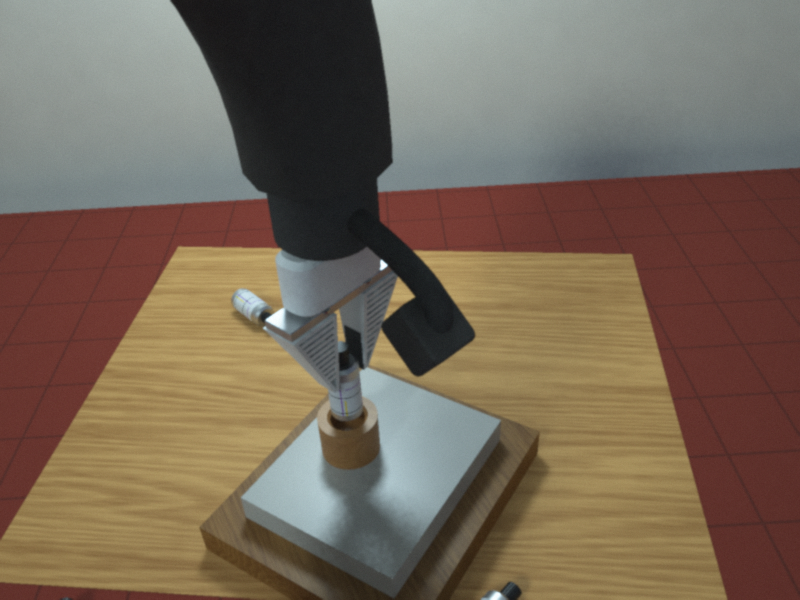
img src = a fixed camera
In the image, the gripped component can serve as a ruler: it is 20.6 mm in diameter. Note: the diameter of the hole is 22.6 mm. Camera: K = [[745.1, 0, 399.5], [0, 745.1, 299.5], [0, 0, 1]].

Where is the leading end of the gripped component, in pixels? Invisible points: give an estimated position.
x=347, y=411
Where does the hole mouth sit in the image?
x=347, y=415
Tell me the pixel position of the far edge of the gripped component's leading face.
x=346, y=402
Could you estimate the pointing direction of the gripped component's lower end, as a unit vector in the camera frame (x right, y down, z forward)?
[0.04, 0.80, 0.60]
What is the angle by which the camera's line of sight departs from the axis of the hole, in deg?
45
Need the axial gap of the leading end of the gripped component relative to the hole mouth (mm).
4.2
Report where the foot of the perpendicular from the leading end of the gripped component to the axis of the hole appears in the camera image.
x=346, y=411
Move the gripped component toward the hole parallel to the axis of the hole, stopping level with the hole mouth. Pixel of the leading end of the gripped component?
x=347, y=415
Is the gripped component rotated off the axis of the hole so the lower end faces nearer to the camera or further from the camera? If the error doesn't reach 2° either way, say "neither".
neither
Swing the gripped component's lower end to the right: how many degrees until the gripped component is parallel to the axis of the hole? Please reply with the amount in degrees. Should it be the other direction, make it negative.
0
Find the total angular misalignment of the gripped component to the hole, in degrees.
0
